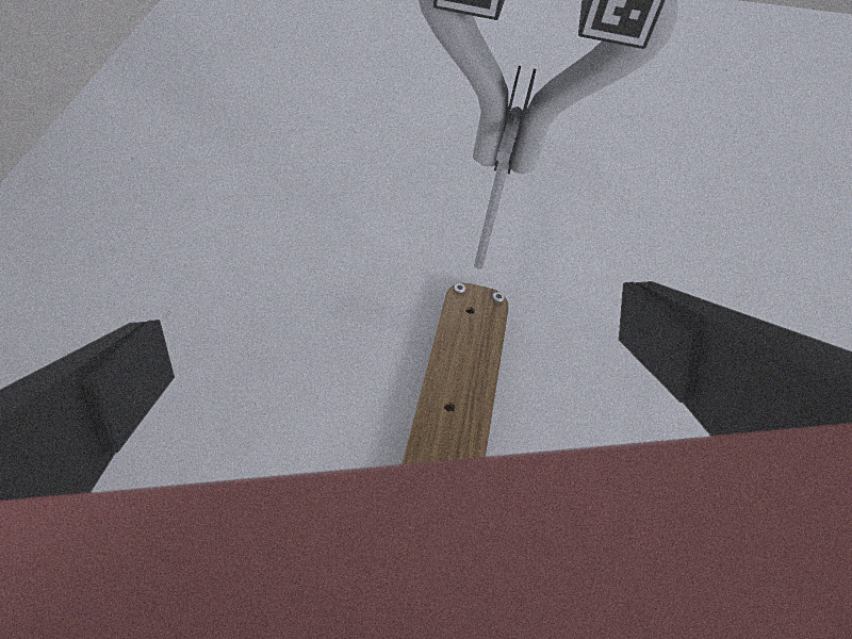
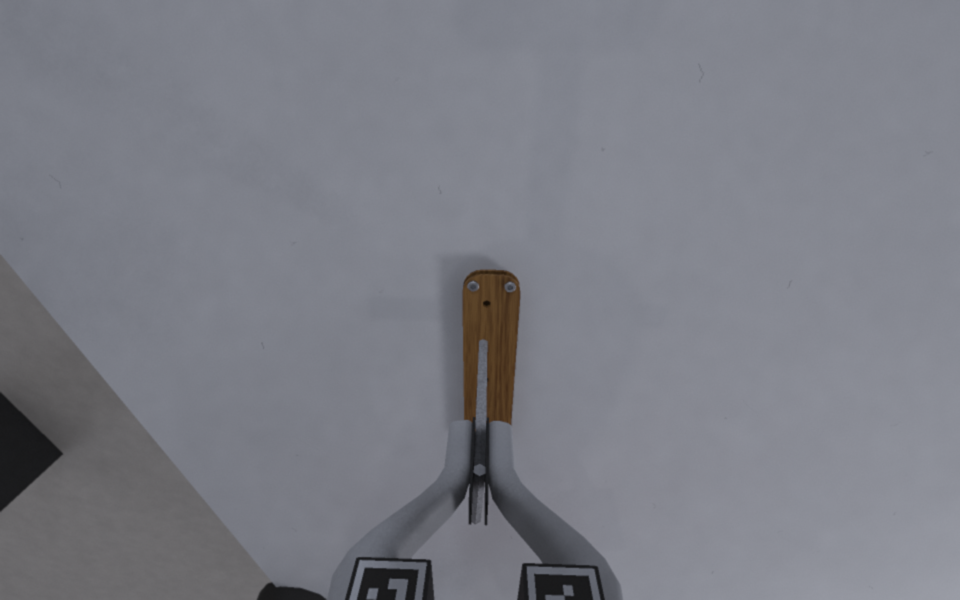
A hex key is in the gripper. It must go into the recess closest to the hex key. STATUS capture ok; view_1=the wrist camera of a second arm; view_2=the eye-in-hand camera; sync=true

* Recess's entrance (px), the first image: [470, 310]
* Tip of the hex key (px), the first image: [478, 266]
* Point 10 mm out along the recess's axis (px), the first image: [473, 295]
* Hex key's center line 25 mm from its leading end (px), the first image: [490, 218]
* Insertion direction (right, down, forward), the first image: [-0.09, 0.62, 0.78]
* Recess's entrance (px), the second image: [486, 304]
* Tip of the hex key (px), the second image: [483, 342]
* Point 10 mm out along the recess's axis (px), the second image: [486, 314]
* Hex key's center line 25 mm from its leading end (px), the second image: [482, 381]
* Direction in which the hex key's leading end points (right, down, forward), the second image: [0.02, -0.51, 0.86]
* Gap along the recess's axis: 29.9 mm
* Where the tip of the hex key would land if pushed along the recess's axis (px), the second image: [484, 307]
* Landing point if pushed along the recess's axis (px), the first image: [466, 312]
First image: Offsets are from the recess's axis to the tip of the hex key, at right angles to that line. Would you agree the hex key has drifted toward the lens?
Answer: Yes
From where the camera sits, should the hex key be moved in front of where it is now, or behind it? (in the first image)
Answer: behind
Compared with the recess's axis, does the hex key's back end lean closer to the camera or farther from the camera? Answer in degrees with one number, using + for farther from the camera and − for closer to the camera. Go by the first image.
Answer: 0
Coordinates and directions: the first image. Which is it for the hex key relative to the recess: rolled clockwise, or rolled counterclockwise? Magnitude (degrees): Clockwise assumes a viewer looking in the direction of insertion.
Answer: Hard to tell from this view: probably between 26 degrees clockwise and 7 degrees counterclockwise. A closer look or another angle would help.
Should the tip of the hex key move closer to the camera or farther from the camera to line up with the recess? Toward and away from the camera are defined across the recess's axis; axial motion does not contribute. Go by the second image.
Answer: Closer
